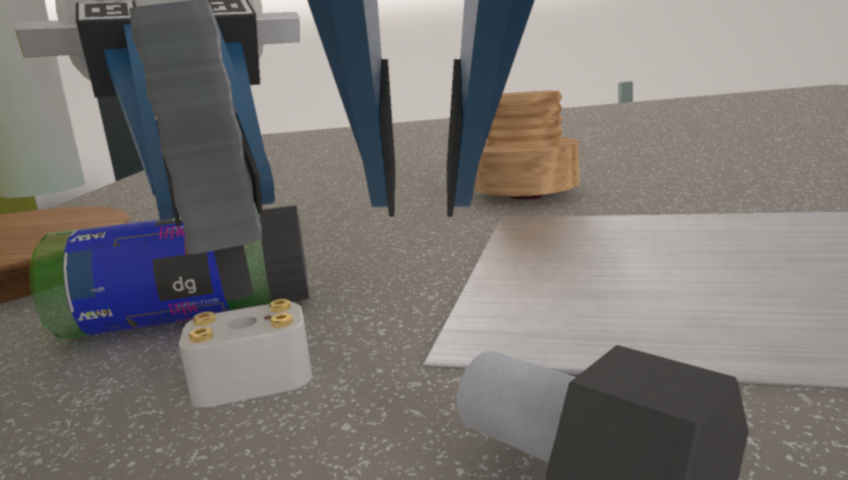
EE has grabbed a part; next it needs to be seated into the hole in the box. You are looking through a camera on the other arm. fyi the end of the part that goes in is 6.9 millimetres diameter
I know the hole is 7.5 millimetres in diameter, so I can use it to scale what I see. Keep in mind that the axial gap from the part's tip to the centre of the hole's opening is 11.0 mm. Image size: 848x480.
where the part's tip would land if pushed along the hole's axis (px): (246, 336)
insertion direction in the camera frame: [0.09, 0.96, 0.27]
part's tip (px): (239, 294)

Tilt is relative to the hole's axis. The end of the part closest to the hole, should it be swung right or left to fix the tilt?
It should be swung left.

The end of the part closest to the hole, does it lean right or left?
It leans right.

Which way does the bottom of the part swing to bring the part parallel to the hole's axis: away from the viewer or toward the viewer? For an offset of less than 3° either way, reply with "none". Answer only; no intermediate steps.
none
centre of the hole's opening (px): (242, 322)
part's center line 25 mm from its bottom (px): (215, 193)
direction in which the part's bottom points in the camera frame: [0.13, 0.95, 0.29]
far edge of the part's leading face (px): (238, 290)

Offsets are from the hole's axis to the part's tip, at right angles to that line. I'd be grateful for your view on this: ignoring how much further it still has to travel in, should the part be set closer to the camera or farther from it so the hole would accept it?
farther

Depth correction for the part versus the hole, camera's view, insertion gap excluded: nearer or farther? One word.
farther
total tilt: 2.8°
